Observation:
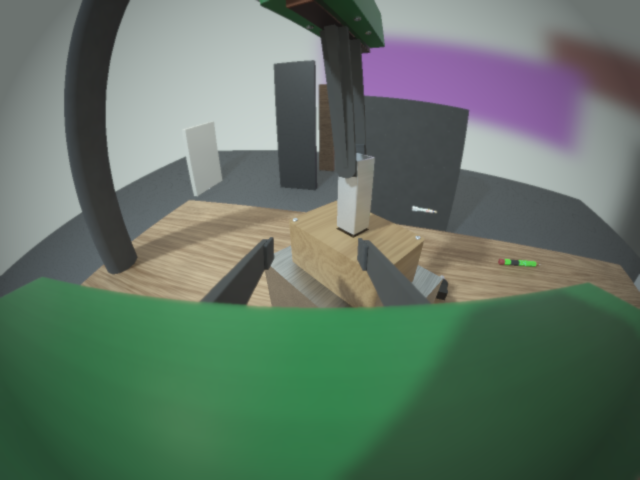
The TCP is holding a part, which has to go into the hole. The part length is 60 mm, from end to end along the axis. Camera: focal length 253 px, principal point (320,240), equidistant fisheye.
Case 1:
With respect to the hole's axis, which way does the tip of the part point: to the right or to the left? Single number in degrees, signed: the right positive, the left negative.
0

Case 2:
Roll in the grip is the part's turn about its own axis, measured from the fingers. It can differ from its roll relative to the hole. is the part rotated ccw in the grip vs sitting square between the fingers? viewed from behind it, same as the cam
no

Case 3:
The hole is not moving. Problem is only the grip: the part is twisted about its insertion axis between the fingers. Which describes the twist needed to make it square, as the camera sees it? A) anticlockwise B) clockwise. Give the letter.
A
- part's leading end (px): (352,225)
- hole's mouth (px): (352,229)
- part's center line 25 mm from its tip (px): (354,198)
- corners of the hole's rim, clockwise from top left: (335,228), (351,220), (369,229), (353,238)
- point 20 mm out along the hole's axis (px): (353,207)
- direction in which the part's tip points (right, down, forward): [0.01, 0.84, 0.54]
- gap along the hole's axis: 3 mm
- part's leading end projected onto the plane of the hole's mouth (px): (352,229)
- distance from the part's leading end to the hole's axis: 0 mm
